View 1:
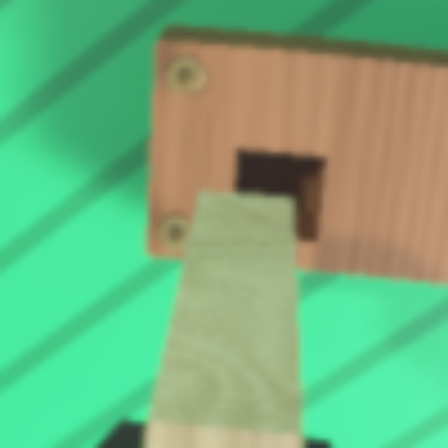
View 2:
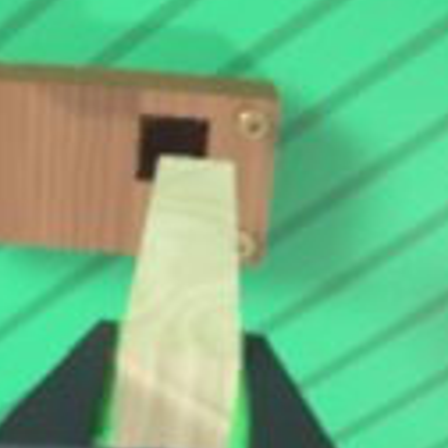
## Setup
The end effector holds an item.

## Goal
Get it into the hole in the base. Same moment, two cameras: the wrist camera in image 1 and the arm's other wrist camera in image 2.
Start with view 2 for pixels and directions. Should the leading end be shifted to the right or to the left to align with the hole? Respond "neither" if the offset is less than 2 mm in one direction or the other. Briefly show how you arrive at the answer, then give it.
Leading end at [194, 194], hole at [172, 150]
Gap along the axis ≈ 28.0 mm
Pushed straight in, it lands at [197, 154]
Its miss has a component of 25.2 px to the right
Scale that way ≈ 4.43 px/mm
Offset = 25.2 / 4.43 = 5.7 mm
=> Left

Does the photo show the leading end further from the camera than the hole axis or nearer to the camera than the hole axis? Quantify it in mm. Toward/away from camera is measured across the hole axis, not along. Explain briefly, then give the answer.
View 2: leading end at [194, 194], hole at [172, 150]
View 1: leading end at [242, 238], hole at [277, 195]
Let g be the gap along the axis, d the offset away from view 2's camera, and s the offset to the right in view 2
s ≈ 5.7 mm
In view 2 it looks 7.8 mm out along the axis: 0.28 g + 0.96 d - 0.05 s = 7.8
In view 1 it looks 6.7 mm out along the axis: 0.27 g - 0.95 d - 0.14 s = 6.7
Solving: g = 28.3 mm, d = 0.2 mm
=> 0.2 mm further
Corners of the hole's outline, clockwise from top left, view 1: [236, 148], [327, 156], [318, 242], [229, 234]
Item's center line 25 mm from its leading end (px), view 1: [237, 294]
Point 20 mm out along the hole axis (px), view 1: [278, 228]
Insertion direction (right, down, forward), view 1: [0.15, -0.47, 0.87]
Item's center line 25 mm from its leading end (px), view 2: [190, 240]
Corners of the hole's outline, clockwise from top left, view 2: [139, 113], [210, 119], [205, 187], [135, 181]
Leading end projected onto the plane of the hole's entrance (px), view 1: [246, 191]

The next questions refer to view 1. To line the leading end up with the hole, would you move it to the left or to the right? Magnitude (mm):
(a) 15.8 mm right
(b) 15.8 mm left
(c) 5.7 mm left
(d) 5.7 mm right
d

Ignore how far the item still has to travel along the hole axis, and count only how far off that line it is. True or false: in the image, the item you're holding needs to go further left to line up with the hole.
False
